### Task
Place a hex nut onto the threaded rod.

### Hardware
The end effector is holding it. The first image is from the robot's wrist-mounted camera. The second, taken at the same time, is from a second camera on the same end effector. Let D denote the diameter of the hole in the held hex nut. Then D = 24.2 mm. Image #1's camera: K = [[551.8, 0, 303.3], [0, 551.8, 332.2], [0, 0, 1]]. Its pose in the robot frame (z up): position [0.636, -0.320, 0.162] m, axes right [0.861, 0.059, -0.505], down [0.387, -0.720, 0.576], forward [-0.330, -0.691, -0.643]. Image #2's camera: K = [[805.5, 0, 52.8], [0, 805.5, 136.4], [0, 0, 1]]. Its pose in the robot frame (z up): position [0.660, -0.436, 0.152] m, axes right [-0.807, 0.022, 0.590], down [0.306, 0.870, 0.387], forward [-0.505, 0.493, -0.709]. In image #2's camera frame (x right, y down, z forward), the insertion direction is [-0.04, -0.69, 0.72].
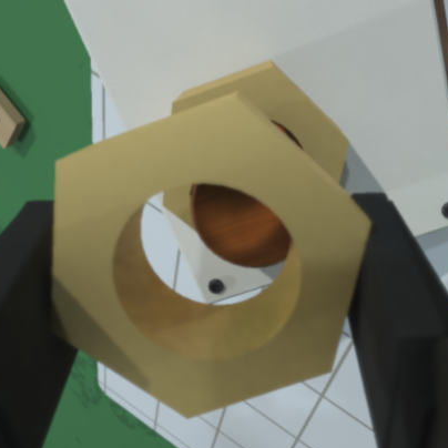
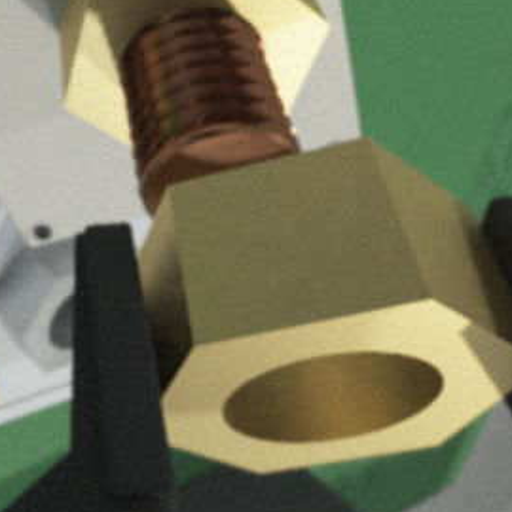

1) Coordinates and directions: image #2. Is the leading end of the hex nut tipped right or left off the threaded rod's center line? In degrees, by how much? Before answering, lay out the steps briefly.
Leading end at [288, 248]
20 mm back along its center line: [329, 398]
If it were straight, that would be at [334, 391]
The difference has a component of 6.1 px left
At about 9.28 px/mm, that's 6.1 / 9.28 = 0.7 mm
Its rear end leans asin(0.7 / 20) = 2° that way, so its leading end points right
Final answer: right, 2°
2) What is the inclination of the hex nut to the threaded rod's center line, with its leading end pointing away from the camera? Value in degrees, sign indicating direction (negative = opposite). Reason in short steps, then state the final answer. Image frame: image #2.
If it were straight, the hex nut would be seen about 54° from end-on
It's seen about 58° from end-on
Its rear end leans 58 - 54 = 4° farther from the camera, so its leading end points closer to the camera
Final answer: -4
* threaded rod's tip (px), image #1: [254, 210]
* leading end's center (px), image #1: [217, 235]
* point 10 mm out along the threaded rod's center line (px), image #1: [254, 229]
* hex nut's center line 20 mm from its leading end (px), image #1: [208, 276]
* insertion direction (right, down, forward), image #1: [-0.08, -0.50, 0.87]
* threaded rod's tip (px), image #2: [224, 190]
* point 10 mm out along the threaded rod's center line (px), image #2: [239, 247]
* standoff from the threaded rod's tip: 11.2 mm
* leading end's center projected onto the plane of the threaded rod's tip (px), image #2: [268, 184]
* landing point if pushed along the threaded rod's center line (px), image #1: [220, 214]
